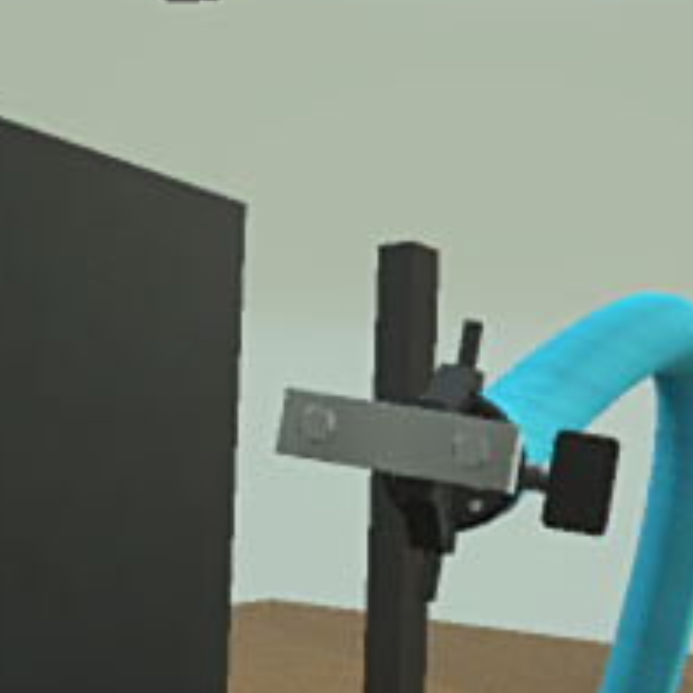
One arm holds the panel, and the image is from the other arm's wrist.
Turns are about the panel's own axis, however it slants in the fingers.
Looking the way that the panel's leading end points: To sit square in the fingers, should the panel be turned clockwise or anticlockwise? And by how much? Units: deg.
anticlockwise, 0.2°
